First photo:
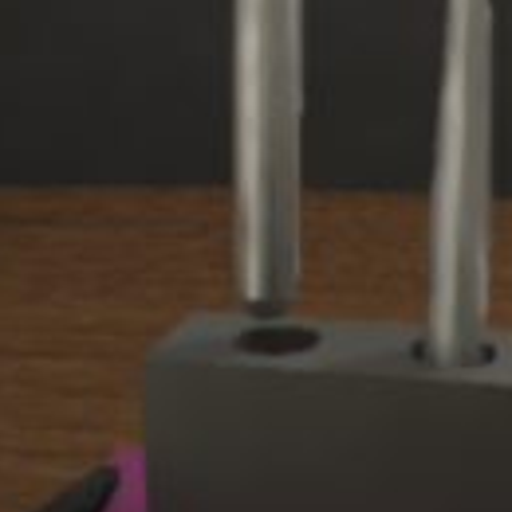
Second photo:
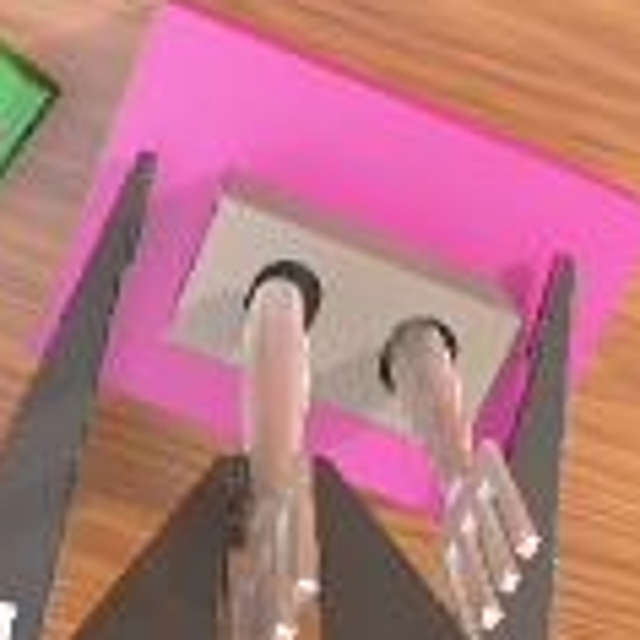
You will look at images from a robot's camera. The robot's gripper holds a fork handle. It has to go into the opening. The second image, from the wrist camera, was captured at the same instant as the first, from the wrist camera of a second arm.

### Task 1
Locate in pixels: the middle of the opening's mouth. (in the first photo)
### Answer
(276, 339)
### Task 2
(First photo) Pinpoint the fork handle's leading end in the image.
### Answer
(266, 314)
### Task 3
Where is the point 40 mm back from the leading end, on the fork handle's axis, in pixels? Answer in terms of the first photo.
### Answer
(268, 69)
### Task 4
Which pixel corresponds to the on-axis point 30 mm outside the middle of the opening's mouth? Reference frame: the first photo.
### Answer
(277, 158)
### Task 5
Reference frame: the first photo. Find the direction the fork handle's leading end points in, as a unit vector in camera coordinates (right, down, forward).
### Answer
[-0.02, 0.93, 0.36]
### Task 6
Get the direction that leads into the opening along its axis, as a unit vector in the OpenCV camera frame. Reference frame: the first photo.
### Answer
[-0.02, 0.93, 0.36]
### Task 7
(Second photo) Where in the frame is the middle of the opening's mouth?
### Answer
(282, 303)
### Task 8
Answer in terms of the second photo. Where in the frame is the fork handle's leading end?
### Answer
(274, 306)
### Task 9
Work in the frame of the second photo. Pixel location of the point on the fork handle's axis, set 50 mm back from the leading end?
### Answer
(273, 379)
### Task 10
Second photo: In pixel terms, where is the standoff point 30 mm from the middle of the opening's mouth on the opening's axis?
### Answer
(283, 343)
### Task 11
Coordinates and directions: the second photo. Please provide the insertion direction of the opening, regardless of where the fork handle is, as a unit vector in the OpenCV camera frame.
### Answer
[0.01, -0.30, 0.95]
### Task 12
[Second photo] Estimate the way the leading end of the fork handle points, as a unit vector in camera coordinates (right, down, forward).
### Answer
[0.01, -0.30, 0.95]
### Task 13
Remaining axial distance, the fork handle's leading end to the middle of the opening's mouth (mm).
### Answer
4.3 mm
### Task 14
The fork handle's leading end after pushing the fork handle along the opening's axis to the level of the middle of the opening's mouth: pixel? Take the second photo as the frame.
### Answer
(274, 301)
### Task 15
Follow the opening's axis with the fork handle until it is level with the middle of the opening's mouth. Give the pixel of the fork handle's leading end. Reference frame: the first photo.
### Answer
(266, 339)
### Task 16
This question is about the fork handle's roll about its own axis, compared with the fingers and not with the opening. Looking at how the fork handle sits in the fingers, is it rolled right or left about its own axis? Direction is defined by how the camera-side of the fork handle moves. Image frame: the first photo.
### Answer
Left
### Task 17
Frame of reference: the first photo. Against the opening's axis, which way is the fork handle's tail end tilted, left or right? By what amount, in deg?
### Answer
0°
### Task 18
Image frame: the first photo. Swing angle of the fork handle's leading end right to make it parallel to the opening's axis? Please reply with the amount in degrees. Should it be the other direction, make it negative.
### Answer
0
